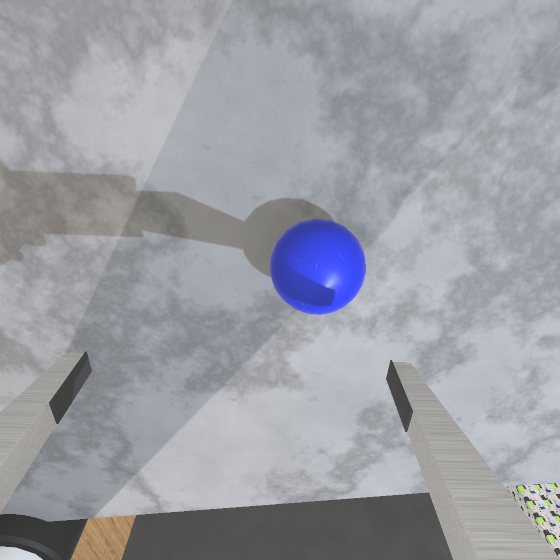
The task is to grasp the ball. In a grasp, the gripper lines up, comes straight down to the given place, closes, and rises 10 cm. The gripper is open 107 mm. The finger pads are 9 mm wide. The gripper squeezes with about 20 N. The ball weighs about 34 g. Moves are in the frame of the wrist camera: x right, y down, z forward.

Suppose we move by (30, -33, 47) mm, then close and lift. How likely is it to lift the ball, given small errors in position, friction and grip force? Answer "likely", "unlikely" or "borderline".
borderline
